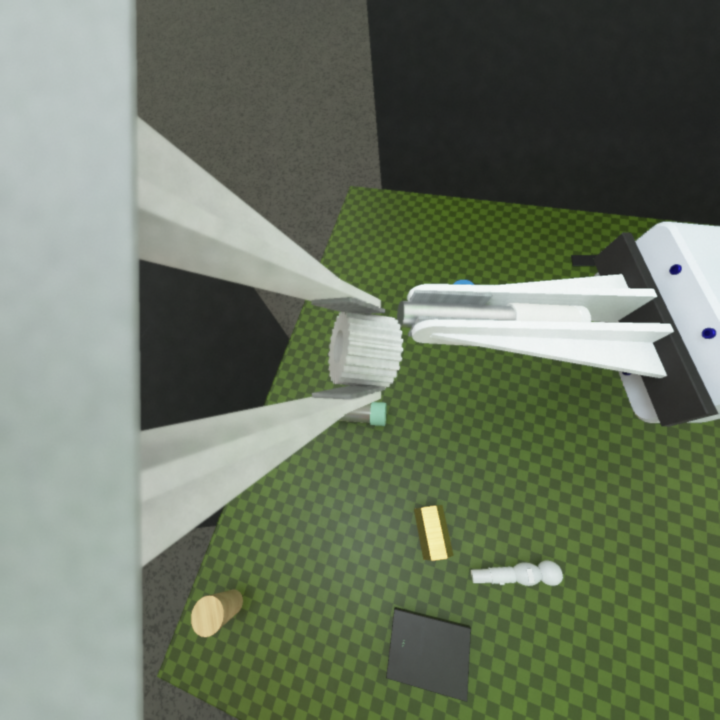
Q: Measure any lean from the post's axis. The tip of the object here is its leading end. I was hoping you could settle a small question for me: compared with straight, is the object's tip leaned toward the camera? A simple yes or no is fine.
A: No

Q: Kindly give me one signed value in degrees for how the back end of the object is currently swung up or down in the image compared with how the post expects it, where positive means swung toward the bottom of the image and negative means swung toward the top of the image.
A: -6°

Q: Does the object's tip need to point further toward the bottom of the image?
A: No

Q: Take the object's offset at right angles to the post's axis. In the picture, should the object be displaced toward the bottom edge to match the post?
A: No

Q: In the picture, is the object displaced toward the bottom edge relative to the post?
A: Yes

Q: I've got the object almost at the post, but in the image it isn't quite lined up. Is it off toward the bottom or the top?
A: bottom
